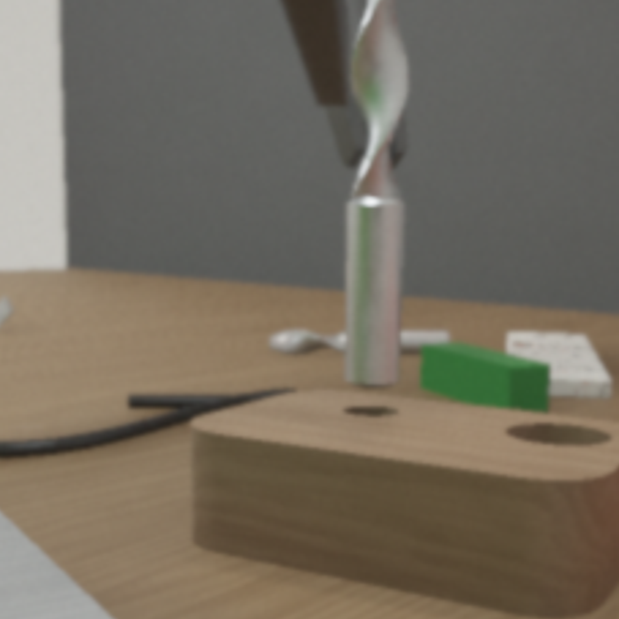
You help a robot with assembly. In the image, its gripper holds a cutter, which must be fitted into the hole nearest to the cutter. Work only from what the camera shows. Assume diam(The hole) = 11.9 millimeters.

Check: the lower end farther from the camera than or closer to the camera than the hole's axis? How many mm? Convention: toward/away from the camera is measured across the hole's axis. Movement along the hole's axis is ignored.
Unclear from this view: probably between 10.0 mm closer and 3.0 mm farther. I'd look again from closer, or from another side.
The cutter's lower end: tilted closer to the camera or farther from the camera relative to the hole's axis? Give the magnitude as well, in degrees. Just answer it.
0°
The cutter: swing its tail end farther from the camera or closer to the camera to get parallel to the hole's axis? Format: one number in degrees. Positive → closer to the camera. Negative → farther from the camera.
0
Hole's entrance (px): (371, 411)
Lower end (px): (371, 385)
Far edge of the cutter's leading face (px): (372, 381)
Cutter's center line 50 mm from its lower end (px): (378, 136)
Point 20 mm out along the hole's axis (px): (373, 315)
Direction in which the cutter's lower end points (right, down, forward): [-0.03, 0.98, 0.17]
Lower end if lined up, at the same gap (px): (371, 385)
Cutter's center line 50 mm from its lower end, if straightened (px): (378, 136)
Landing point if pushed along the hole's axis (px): (371, 411)
